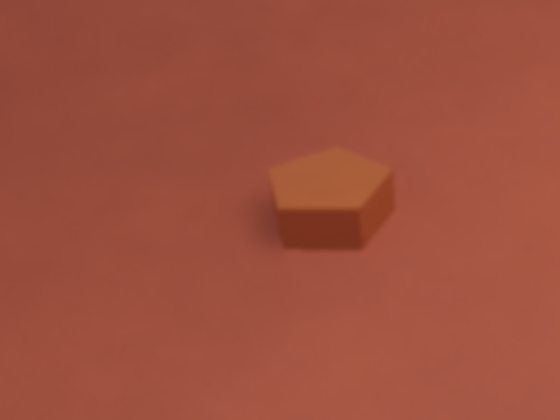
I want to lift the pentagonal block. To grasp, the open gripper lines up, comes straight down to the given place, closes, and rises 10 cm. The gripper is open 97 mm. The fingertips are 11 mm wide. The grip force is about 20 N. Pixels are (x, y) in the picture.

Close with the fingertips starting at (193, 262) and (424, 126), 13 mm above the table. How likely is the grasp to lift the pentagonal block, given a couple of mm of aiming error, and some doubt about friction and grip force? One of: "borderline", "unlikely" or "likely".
borderline
